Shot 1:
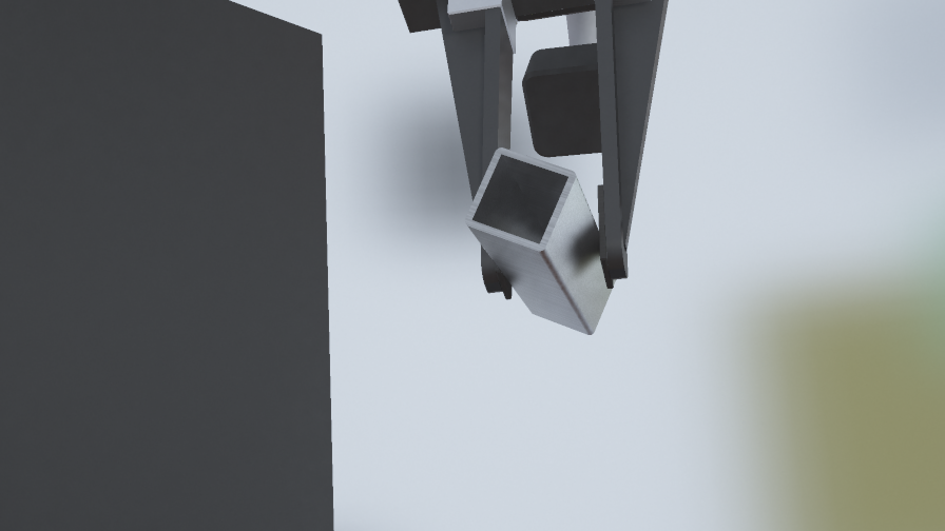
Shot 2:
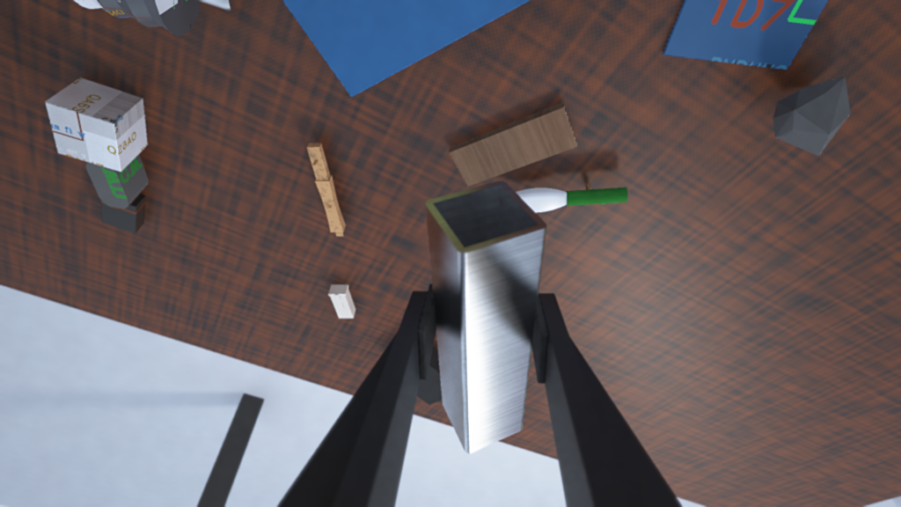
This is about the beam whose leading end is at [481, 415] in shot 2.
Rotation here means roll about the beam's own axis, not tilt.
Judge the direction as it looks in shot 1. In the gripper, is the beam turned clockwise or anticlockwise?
clockwise
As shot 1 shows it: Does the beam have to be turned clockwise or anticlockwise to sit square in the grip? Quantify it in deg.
anticlockwise, 27°
